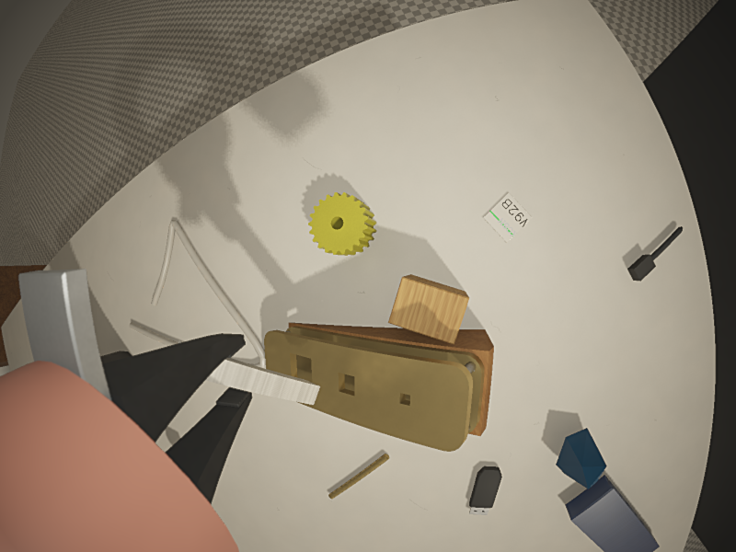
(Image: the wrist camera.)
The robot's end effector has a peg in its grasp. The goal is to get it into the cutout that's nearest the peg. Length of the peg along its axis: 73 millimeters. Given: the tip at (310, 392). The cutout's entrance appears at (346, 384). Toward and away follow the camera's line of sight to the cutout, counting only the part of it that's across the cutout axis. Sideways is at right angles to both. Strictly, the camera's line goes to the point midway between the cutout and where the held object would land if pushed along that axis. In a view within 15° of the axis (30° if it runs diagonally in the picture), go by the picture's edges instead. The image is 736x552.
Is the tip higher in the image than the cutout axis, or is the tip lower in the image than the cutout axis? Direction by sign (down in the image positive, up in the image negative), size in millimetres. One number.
-3.2
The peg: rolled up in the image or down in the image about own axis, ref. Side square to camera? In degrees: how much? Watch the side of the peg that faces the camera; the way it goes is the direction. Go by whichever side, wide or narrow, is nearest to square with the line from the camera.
10 degrees down
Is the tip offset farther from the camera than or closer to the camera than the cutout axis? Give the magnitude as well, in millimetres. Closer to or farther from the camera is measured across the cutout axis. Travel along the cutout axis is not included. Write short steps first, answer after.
Tip at (310, 392), cutout at (346, 384)
Gap along the axis ≈ 16.6 mm
Pushed straight in, it lands at (332, 383)
Its miss has a component of 12.7 px farther from the camera
Scale that way ≈ 1.3 px/mm
Offset = 12.7 / 1.3 = 9.8 mm
Final answer: 9.8 mm farther
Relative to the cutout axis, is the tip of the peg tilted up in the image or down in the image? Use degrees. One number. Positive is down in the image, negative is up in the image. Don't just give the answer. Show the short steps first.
Tip at (310, 392)
50 mm back along its center line: (227, 371)
If it were straight, that would be at (225, 423)
The difference has a component of 47.7 px up in the image
At about 2.43 px/mm, that's 47.7 / 2.43 = 19.6 mm
Its rear end leans asin(19.6 / 50) = 23° that way, so its tip points down in the image
Final answer: 23
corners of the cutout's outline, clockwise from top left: (338, 372), (354, 376), (354, 396), (338, 391)
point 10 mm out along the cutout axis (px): (333, 389)
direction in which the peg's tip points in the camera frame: [0.55, 0.41, 0.72]
